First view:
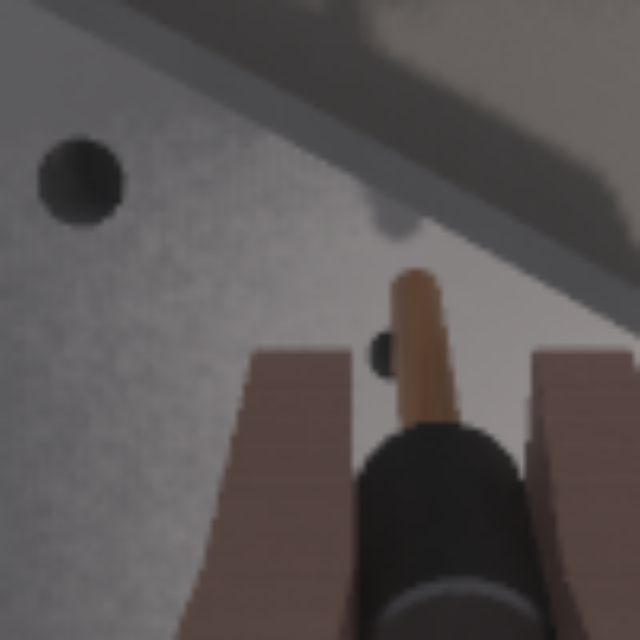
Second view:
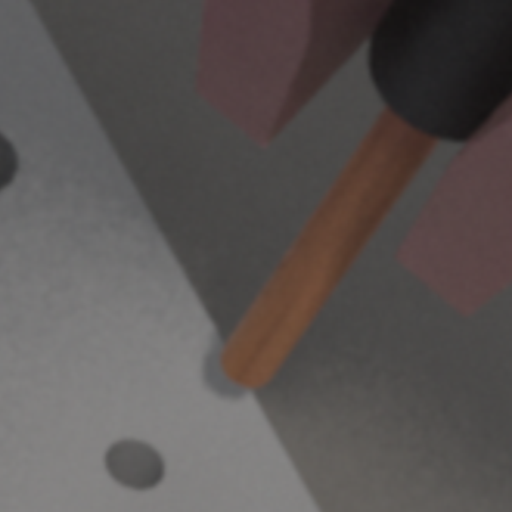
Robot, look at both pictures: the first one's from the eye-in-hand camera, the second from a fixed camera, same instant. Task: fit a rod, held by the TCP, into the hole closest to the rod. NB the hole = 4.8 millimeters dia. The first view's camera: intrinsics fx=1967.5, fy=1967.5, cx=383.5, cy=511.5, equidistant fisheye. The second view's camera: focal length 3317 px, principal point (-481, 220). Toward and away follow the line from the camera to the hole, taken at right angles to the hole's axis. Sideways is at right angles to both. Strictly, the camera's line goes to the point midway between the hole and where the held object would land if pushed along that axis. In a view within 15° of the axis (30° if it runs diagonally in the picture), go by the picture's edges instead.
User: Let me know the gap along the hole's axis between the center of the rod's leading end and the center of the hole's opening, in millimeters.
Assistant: 8.7 mm
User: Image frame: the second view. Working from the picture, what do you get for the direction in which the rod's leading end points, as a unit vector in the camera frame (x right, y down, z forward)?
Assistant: [-0.11, 0.48, 0.87]
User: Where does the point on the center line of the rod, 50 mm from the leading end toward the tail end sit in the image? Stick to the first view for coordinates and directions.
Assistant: (443, 540)
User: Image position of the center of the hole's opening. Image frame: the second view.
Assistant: (134, 464)
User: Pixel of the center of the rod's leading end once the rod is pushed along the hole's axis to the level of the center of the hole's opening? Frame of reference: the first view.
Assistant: (424, 272)
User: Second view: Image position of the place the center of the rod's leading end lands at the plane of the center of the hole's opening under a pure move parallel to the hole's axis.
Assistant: (217, 429)
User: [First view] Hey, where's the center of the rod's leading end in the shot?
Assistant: (414, 291)
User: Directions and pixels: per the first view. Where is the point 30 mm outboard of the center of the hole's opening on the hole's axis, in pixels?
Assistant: (352, 446)
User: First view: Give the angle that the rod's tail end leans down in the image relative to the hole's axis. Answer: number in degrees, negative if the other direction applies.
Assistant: 6.2
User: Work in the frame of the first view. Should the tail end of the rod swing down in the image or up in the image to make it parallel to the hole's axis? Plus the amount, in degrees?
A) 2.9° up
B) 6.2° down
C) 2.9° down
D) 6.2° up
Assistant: D
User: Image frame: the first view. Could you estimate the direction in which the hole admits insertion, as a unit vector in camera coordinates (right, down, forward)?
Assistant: [0.11, -0.30, 0.95]
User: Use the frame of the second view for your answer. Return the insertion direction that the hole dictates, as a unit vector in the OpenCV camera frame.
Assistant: [-0.09, 0.62, 0.78]
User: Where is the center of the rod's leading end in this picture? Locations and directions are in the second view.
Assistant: (245, 364)
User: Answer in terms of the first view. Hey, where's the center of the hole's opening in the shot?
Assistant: (394, 356)
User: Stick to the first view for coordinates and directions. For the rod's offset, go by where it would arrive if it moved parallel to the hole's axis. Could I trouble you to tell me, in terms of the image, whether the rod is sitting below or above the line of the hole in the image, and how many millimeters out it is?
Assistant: Above, 7.7 mm
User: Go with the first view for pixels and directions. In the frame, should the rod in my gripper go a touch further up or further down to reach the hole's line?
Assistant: down
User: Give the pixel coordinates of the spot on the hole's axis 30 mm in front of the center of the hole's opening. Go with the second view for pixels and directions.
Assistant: (233, 229)
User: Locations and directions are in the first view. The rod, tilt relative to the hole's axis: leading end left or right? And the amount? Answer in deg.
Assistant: Left, 7.4°
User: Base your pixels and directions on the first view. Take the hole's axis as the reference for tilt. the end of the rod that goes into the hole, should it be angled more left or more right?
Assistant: right
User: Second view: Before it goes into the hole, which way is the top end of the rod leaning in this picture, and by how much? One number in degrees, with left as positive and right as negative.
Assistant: -5.3°
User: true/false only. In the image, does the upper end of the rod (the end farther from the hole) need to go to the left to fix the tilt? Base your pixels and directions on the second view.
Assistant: true
